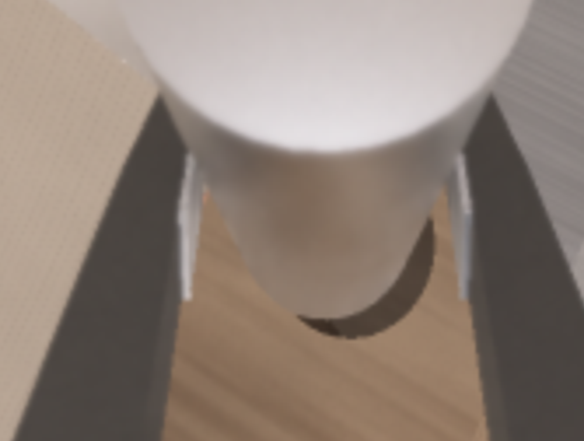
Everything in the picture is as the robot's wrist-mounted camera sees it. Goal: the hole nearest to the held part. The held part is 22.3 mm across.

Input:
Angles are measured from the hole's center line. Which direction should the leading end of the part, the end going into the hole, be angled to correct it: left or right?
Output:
right

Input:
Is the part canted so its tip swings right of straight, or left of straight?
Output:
Left
